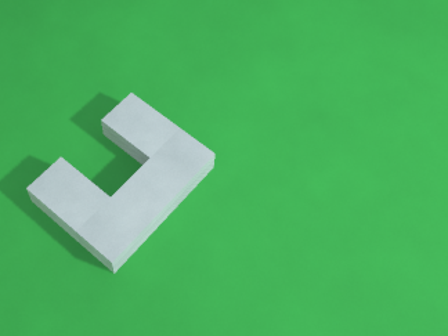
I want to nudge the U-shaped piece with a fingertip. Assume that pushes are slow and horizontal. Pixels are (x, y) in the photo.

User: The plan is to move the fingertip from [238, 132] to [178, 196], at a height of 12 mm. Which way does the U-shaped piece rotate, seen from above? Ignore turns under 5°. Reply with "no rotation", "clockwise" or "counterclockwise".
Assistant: clockwise
